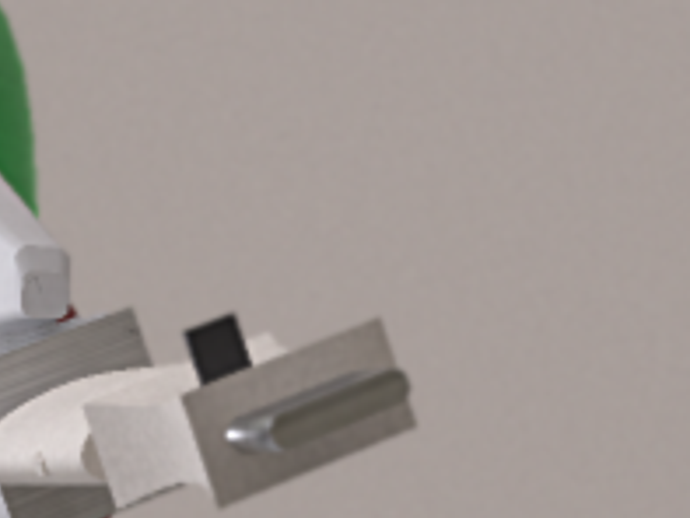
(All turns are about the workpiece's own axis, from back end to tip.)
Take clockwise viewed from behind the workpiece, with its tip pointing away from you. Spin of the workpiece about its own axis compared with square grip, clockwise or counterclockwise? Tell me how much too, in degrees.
clockwise, 23°
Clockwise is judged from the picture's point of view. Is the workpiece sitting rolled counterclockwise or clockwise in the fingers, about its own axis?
counterclockwise
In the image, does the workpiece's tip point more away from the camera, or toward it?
toward
